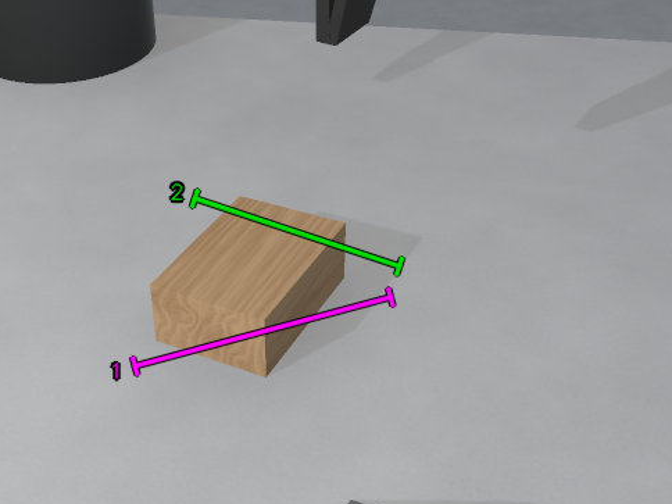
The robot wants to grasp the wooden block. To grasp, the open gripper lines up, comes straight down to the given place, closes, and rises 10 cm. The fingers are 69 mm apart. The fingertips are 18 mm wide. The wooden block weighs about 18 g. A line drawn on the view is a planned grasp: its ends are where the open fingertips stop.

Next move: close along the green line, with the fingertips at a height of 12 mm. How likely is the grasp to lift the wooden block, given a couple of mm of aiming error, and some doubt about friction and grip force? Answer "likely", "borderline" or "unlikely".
likely
